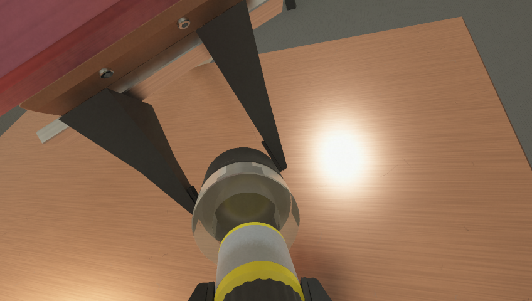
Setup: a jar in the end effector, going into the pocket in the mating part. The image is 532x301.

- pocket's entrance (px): [246, 224]
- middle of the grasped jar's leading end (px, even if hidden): [252, 249]
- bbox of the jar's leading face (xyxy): [225, 225, 279, 273]
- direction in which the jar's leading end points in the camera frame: [-0.11, -0.22, 0.97]
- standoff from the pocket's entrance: 7 mm
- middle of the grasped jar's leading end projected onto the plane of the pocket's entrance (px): [251, 236]
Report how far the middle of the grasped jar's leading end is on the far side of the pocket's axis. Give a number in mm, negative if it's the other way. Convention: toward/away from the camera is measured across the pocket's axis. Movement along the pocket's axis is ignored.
5
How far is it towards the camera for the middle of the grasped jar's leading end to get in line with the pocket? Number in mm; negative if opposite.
5
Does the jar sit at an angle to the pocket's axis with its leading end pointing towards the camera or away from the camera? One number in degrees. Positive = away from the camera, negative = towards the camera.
0
